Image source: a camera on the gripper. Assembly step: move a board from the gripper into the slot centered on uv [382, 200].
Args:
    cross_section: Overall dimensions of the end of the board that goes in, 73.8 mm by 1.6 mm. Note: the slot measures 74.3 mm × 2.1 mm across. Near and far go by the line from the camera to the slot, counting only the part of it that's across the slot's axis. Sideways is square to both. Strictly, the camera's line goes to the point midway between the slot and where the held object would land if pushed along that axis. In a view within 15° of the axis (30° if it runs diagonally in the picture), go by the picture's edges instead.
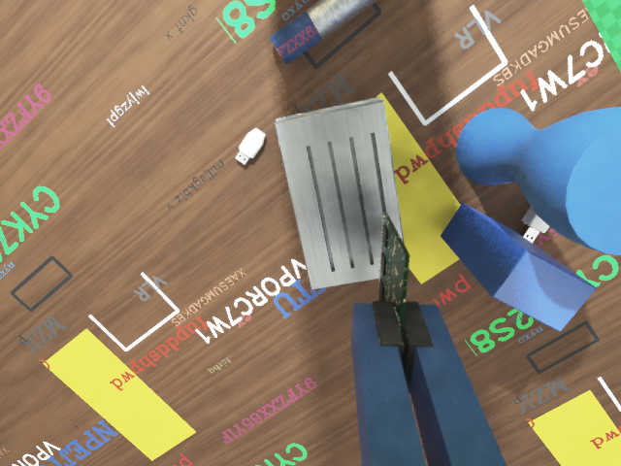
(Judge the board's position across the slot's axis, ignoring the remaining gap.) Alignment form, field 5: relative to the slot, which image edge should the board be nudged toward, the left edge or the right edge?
Right edge

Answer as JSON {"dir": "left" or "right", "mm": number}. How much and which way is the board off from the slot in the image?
{"dir": "left", "mm": 17.0}

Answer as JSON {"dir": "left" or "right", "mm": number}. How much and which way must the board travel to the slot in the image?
{"dir": "right", "mm": 17.0}

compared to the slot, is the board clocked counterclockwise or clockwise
clockwise

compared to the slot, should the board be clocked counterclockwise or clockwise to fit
counterclockwise

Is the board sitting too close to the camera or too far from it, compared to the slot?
Too far

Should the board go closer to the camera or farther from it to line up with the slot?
Closer
